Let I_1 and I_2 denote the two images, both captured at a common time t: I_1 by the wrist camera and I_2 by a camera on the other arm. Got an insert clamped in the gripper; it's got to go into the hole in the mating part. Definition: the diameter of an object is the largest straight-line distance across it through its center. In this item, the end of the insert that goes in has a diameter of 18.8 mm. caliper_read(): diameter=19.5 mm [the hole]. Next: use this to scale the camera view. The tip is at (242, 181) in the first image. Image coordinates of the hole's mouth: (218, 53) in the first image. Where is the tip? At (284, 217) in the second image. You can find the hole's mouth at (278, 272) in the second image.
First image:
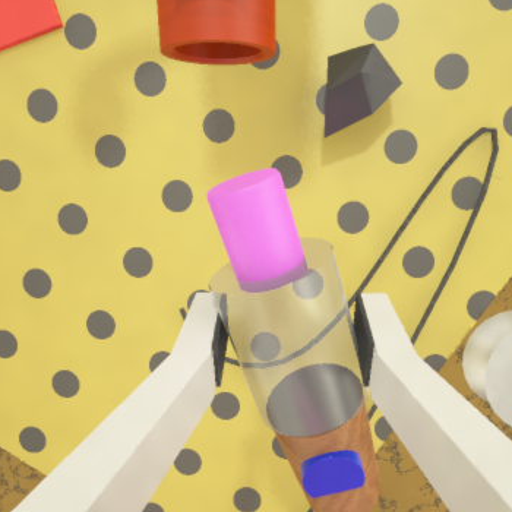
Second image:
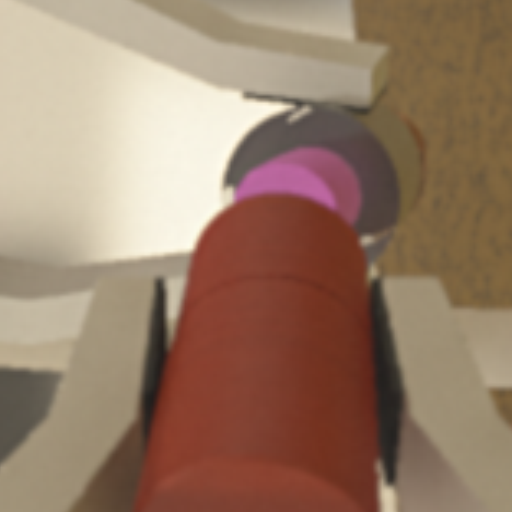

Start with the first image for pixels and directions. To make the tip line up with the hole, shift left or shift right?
Left
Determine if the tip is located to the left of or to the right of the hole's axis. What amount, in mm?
Right, 5 mm
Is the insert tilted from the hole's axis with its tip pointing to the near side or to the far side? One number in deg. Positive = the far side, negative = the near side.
-9
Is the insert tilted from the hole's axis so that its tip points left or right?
Left
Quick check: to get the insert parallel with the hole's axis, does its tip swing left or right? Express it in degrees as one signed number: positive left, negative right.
-18
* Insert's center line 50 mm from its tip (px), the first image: (298, 351)
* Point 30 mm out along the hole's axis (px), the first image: (223, 192)
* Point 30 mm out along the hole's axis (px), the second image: (285, 185)
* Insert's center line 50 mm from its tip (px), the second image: (332, 181)
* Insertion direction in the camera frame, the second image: [-0.07, 0.53, -0.84]
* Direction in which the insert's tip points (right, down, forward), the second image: [-0.24, 0.25, -0.94]
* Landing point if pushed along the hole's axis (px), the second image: (277, 300)
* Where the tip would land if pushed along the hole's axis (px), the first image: (239, 53)
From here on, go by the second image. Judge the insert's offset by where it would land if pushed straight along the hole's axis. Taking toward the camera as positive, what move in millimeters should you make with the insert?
5 mm
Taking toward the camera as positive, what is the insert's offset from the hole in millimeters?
-5 mm
